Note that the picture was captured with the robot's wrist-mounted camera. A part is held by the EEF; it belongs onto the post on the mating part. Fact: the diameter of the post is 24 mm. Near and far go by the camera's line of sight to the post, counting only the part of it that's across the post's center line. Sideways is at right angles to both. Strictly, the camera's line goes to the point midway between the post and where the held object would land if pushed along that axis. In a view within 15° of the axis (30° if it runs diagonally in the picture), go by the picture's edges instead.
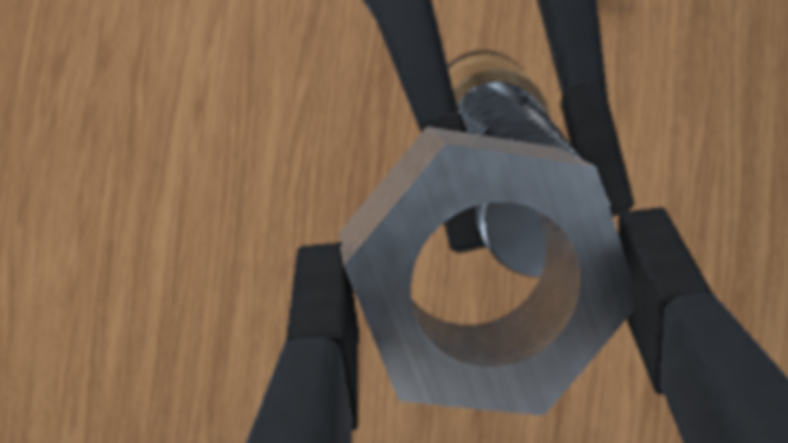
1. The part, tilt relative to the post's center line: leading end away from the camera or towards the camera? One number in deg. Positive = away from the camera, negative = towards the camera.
2.4
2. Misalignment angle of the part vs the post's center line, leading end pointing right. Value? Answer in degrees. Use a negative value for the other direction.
-6.8
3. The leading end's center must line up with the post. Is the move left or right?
right
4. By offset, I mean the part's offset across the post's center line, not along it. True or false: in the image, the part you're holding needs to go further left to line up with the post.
False
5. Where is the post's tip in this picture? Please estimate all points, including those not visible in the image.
[545, 218]
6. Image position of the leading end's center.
[472, 252]
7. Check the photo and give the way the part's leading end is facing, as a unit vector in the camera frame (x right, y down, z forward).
[-0.12, -0.09, 0.99]
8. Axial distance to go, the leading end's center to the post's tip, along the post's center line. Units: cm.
1.2 cm
